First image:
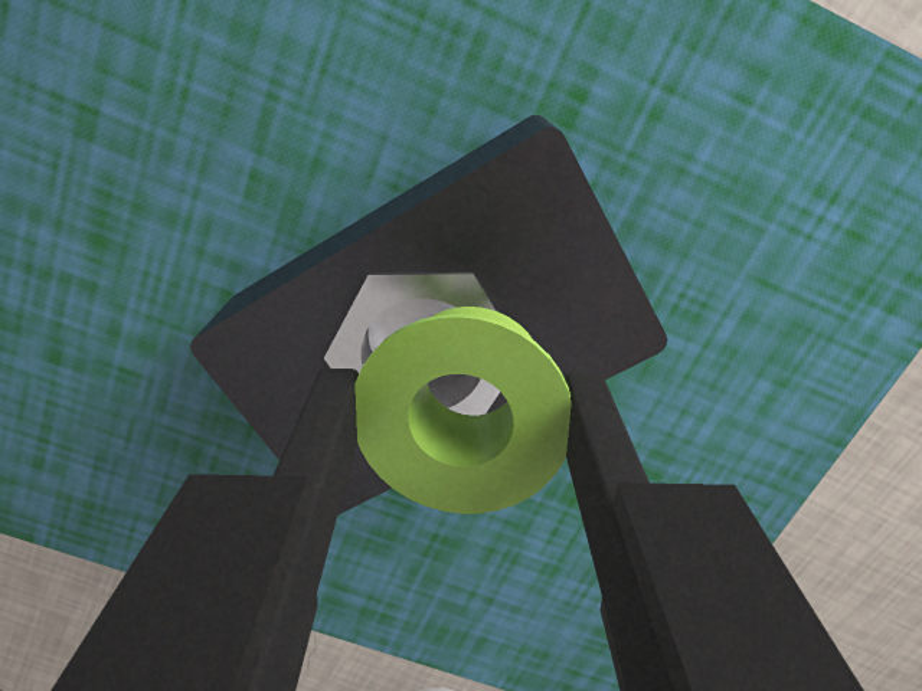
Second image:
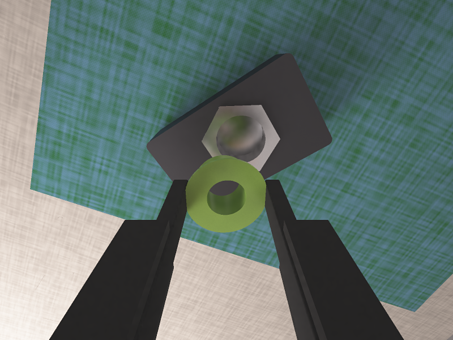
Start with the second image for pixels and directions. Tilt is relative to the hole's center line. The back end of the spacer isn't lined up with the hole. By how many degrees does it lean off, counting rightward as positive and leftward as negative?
+6°

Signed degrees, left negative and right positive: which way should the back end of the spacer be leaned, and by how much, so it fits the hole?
-6°

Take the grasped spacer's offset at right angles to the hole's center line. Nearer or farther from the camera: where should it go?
nearer

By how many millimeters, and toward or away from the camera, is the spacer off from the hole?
15.1 mm away from the camera.

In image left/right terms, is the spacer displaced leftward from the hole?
Yes

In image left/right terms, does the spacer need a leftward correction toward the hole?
No
